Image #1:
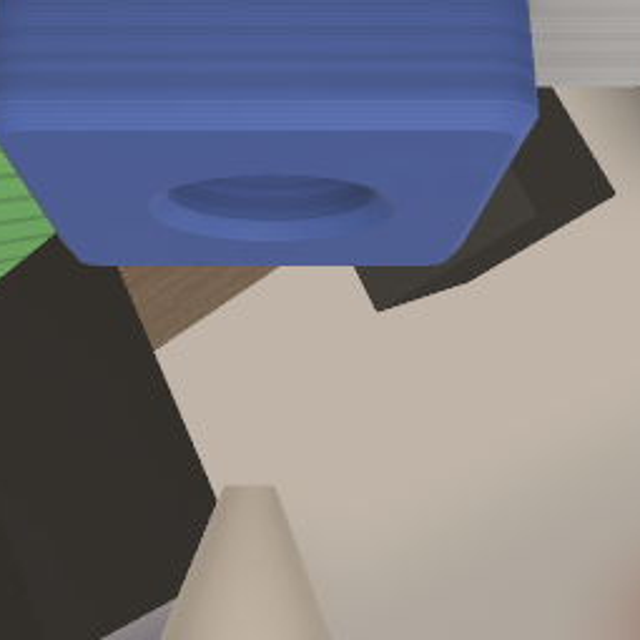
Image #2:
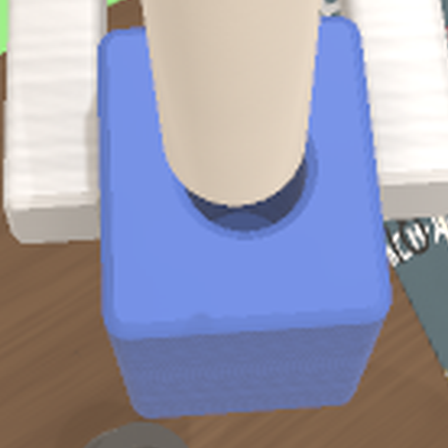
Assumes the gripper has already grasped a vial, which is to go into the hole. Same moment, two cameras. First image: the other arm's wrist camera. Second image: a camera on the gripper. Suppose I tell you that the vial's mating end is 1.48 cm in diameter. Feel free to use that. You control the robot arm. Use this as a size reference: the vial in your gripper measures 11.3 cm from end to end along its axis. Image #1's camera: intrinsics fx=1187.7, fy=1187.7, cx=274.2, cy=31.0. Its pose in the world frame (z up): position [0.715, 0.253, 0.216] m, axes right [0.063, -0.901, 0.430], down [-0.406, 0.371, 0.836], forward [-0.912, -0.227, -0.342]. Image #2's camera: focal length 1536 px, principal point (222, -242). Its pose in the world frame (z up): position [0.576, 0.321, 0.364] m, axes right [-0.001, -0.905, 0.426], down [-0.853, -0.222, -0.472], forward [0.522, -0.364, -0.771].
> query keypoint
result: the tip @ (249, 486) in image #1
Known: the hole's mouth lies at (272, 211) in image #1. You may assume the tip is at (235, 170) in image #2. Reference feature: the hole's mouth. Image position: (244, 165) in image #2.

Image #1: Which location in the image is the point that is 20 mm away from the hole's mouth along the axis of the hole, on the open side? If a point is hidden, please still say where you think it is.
(271, 507)

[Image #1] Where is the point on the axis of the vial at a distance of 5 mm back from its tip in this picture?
(248, 563)

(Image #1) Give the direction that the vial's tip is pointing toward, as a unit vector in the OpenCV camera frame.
[0.01, -0.91, 0.40]

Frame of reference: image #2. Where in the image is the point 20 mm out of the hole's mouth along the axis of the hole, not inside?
(245, 112)

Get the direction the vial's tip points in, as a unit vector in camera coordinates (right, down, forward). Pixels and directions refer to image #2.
[0.01, 0.52, 0.85]

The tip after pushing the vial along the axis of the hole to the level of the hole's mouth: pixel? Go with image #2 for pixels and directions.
(234, 215)

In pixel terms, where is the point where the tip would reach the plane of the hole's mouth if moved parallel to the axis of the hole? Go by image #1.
(251, 231)

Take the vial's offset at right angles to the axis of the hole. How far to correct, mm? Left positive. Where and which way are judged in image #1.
-1.5 mm

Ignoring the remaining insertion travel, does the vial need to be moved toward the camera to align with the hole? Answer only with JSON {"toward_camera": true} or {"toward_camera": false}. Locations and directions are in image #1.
{"toward_camera": true}

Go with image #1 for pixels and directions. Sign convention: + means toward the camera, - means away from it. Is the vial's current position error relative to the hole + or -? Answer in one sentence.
The error is -.

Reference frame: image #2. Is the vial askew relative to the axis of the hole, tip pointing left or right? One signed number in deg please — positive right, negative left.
1

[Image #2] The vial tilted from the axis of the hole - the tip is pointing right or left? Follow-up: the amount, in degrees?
right, 1 degree
